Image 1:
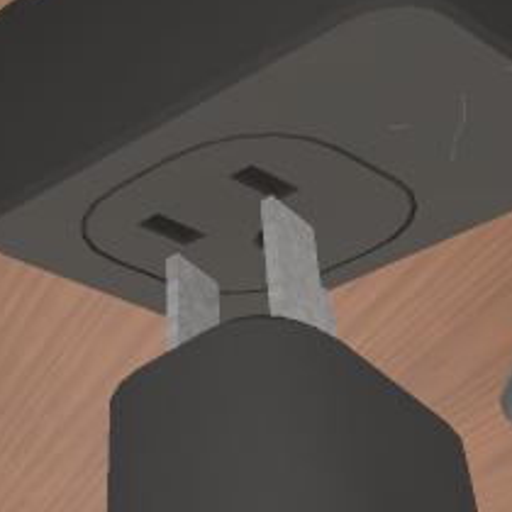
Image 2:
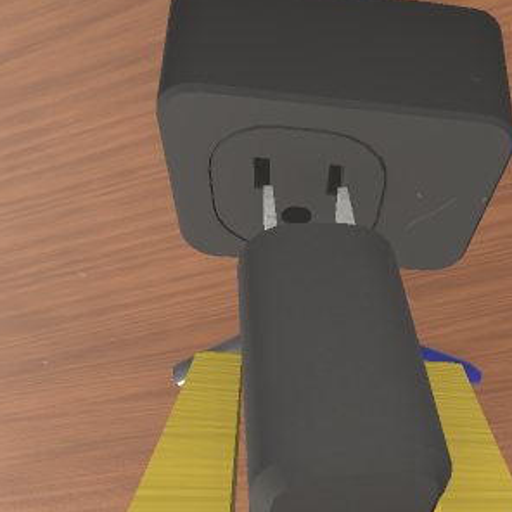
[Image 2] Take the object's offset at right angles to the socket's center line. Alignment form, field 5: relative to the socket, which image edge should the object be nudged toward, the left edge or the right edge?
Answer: Left edge
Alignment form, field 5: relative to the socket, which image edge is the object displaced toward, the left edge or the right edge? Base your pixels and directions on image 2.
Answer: Right edge
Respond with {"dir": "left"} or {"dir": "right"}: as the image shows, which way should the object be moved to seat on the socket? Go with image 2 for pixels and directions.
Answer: {"dir": "left"}
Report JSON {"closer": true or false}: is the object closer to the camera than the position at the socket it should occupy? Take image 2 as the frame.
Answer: {"closer": false}
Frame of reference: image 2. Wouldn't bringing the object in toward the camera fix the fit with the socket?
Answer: Yes
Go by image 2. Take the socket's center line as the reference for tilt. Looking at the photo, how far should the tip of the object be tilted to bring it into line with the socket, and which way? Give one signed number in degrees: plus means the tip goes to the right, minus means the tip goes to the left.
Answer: 6°
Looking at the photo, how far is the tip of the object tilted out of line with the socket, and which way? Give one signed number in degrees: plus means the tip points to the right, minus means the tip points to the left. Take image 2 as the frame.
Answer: -6°
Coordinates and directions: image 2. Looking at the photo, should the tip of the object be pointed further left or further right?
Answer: It should be pointed further right.
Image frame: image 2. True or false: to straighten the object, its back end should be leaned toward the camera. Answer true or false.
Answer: false
